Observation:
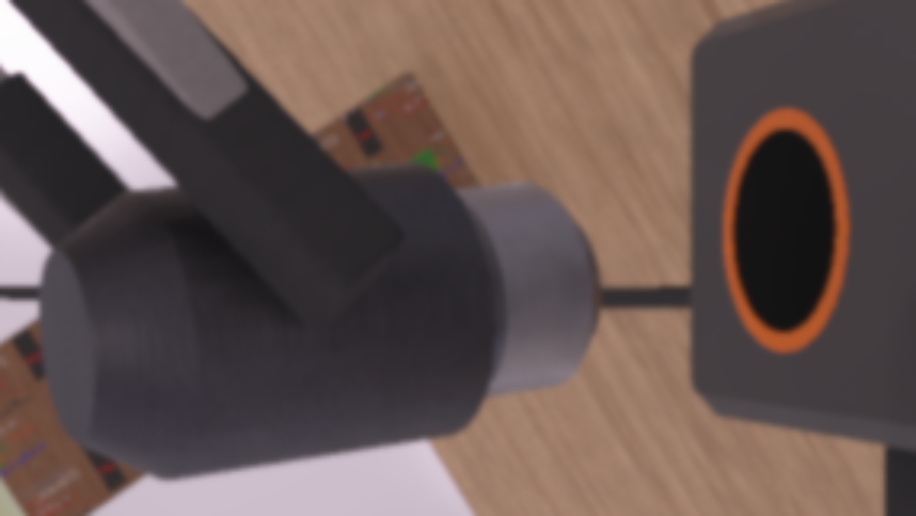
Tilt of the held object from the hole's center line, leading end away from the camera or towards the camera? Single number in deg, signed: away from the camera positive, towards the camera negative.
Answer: 11

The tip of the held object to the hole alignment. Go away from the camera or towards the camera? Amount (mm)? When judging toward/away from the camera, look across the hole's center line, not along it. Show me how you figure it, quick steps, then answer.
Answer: Leading end at x=560, y=281, hole at x=781, y=230
Gap along the axis ≈ 22.5 mm
Pushed straight in, it lands at x=791, y=284
Its miss has a component of 10.1 px towards the camera
Scale that way ≈ 5.47 px/mm
Offset = 10.1 / 5.47 = 1.8 mm
Final answer: away, 1.8 mm

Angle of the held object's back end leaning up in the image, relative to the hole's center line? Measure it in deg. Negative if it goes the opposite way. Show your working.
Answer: Leading end at x=560, y=281
30 mm back along its center line: x=256, y=320
If it were straight, that would be at x=236, y=276
The difference has a component of 41.7 px down in the image
At about 11.52 px/mm, that's 41.7 / 11.52 = 3.6 mm
Its back end leans asin(3.6 / 30) = 7° that way, so its leading end points up in the image
Final answer: -7
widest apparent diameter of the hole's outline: 206 px
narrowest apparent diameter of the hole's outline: 104 px
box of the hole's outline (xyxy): [732, 127, 837, 333]
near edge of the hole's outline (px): x=837, y=229
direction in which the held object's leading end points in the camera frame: [0.94, -0.10, 0.32]
